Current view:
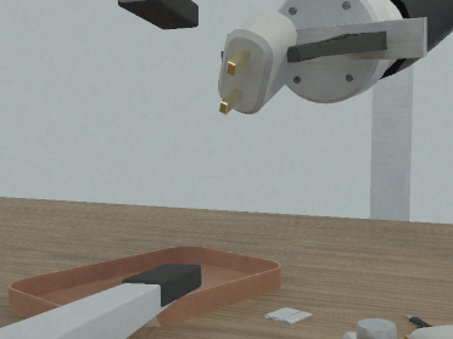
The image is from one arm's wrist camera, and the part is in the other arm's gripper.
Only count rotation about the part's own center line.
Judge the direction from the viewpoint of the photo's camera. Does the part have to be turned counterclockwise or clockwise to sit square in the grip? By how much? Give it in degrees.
Counterclockwise, 26.7°
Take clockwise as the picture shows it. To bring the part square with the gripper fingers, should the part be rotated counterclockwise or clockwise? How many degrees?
Counterclockwise, 26.7°
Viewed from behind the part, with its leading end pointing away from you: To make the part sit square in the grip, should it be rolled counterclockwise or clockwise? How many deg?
Clockwise, 26.7°
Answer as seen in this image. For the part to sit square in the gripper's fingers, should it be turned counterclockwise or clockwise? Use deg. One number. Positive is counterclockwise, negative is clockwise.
26.7
